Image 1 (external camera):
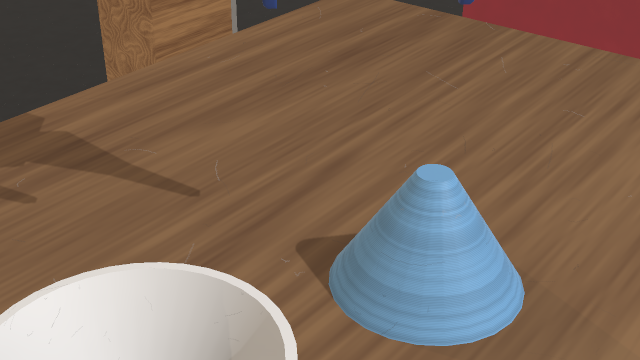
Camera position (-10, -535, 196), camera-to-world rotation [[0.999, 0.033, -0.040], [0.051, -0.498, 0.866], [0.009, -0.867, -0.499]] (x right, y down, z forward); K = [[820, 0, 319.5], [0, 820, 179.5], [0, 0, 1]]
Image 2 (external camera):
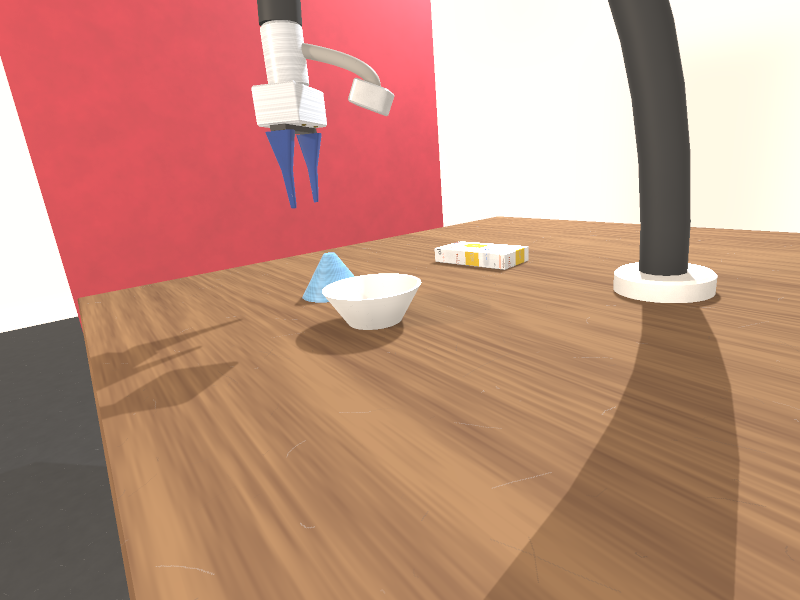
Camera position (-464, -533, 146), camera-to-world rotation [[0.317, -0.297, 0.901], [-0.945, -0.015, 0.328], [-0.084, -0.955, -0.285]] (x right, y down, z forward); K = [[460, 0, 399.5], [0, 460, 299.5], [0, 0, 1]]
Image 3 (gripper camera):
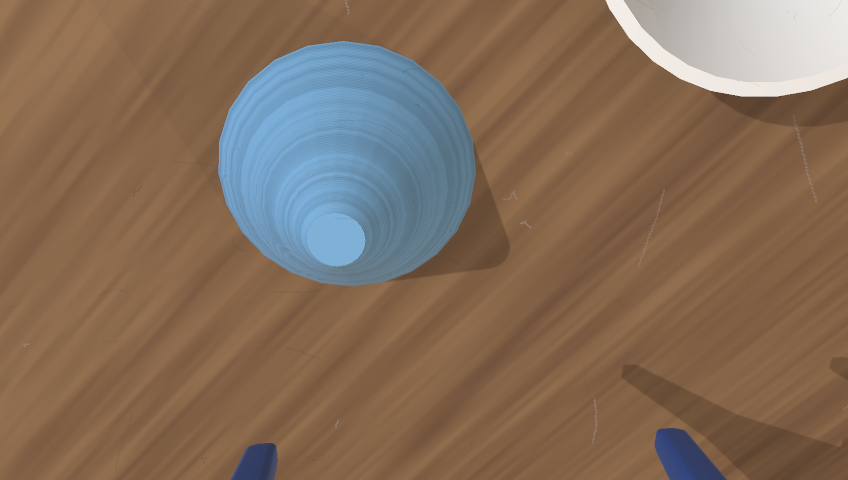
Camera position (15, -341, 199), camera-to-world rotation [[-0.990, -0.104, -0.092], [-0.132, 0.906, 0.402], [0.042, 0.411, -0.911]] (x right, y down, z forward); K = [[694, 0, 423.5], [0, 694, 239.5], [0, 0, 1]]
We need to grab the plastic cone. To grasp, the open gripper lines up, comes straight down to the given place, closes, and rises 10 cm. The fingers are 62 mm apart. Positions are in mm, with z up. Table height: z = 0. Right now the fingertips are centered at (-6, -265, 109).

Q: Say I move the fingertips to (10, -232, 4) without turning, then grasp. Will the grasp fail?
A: Yes

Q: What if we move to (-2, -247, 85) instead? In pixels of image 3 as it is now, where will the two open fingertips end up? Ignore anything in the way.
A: (272, 437) and (573, 426)

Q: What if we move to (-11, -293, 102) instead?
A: (325, 285) and (717, 273)
